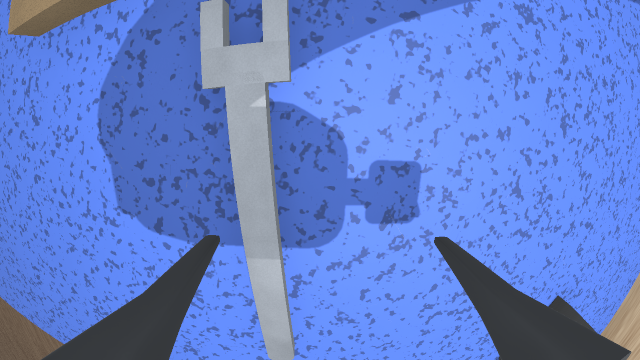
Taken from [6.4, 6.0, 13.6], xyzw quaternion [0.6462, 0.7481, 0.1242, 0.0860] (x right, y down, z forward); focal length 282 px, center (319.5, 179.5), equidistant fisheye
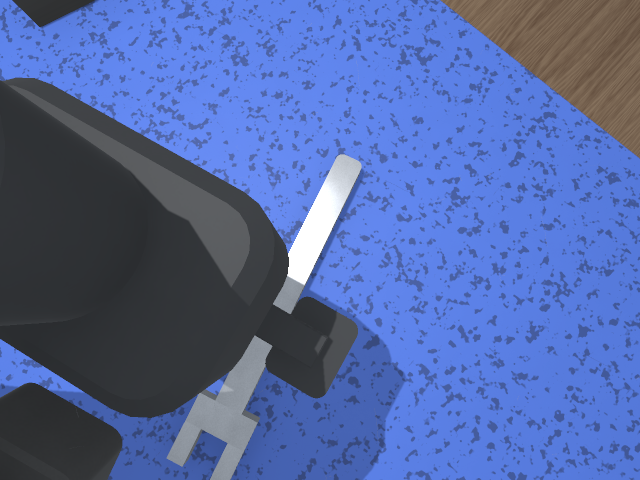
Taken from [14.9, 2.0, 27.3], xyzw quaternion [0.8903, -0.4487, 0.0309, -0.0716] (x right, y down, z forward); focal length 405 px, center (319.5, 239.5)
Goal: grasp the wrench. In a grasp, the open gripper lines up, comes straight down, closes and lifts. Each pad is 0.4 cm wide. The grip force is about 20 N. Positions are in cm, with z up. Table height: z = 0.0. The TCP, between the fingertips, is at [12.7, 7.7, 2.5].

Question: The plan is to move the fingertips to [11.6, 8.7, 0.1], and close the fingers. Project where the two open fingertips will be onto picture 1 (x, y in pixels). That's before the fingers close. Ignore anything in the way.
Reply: [250, 201] and [437, 203]

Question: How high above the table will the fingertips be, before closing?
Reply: 0.1 cm

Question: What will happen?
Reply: A finger hits the wrench on the way in.
